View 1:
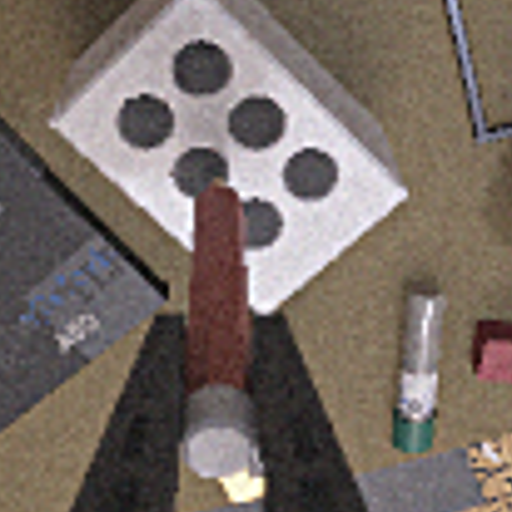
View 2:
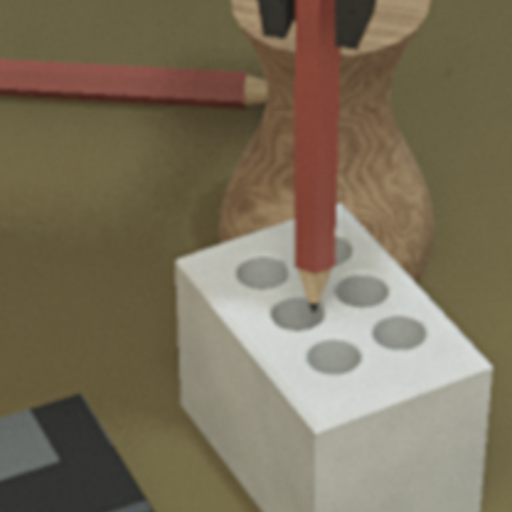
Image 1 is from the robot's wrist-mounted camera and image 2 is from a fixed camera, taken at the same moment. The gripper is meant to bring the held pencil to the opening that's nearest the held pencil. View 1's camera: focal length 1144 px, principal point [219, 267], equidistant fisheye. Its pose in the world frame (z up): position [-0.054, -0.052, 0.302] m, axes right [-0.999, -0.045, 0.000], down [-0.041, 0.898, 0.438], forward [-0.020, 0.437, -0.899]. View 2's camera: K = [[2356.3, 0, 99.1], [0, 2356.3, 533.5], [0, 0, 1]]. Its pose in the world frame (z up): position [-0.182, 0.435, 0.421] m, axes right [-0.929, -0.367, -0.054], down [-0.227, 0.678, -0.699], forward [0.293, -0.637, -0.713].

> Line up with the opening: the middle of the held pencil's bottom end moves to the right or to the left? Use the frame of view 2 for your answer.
Left
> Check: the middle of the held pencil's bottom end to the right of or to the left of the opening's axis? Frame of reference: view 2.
Right
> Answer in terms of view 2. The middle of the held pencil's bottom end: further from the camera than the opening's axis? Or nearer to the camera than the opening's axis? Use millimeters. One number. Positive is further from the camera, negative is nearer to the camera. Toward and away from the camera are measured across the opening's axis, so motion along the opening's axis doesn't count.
-2
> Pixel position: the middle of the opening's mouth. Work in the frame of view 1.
[200, 174]
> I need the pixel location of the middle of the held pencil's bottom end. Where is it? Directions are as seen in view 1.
[219, 179]
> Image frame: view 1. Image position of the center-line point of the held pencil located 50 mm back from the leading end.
[219, 282]
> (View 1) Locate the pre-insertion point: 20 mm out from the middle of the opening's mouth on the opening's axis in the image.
[199, 209]
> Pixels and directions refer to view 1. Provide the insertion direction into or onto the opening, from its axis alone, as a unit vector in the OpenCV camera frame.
[0.00, -0.44, 0.90]
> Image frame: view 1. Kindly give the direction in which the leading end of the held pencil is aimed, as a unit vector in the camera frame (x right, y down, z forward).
[0.00, -0.44, 0.90]
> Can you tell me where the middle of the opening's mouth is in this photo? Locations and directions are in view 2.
[297, 312]
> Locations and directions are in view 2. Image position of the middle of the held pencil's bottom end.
[313, 311]
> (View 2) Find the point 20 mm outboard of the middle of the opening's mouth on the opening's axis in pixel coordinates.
[298, 243]
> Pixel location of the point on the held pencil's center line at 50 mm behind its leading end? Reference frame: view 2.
[316, 131]
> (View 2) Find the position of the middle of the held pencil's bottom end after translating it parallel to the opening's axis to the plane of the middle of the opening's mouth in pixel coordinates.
[313, 317]
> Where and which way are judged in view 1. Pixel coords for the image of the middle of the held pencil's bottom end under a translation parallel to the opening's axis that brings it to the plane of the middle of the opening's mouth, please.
[219, 176]
